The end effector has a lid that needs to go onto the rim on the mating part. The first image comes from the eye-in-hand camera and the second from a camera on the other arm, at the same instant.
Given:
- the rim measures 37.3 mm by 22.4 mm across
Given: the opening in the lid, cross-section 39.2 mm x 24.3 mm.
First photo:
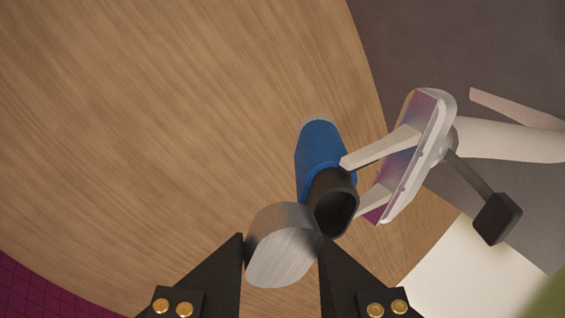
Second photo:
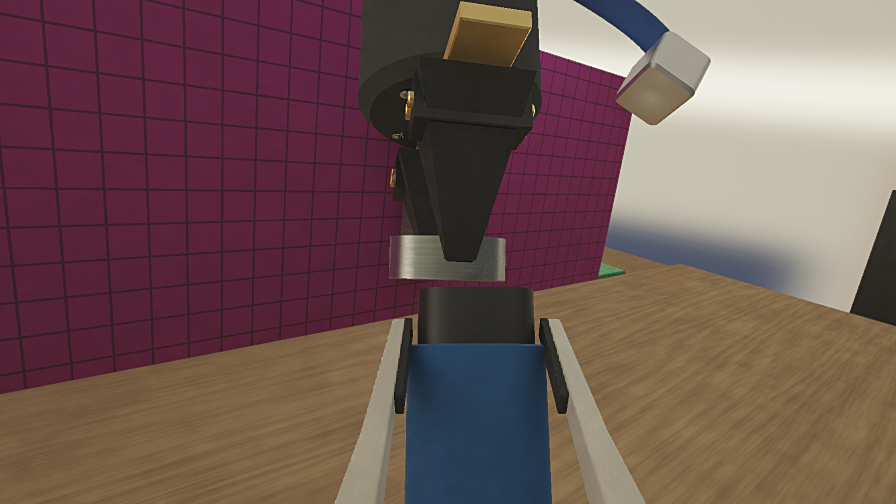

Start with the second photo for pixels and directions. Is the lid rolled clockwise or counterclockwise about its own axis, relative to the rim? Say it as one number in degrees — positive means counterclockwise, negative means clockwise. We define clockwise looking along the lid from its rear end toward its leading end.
-9
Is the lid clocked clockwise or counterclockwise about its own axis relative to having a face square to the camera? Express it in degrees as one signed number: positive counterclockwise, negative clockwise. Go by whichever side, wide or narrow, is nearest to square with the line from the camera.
-10
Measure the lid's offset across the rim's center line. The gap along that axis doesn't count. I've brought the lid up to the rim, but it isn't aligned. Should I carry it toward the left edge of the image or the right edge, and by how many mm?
The right edge, 10 mm
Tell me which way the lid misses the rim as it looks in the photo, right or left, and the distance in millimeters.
Left, 10 millimeters
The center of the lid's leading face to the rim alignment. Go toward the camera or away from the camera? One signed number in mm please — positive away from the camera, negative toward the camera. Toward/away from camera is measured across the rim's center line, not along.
-26
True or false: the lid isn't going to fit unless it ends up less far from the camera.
True
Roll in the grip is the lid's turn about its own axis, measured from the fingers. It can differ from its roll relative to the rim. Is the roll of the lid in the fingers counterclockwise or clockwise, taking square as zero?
clockwise
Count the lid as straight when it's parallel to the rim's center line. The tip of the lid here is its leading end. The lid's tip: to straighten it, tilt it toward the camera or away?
Toward, by 11°.
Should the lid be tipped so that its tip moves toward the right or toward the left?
Its tip should move toward the right.
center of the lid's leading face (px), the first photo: (276, 236)
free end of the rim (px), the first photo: (332, 216)
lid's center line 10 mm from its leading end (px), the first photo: (280, 252)
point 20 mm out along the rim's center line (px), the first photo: (338, 247)
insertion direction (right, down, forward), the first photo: [0.00, -0.53, 0.85]
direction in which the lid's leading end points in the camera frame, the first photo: [-0.19, -0.53, 0.83]
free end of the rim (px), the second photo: (475, 291)
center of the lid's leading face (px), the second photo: (446, 279)
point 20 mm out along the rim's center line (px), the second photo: (474, 232)
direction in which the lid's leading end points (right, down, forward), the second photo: [-0.03, 1.00, -0.04]
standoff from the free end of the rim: 9 mm
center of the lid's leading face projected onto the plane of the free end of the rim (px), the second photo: (446, 301)
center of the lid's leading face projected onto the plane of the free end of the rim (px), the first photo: (277, 223)
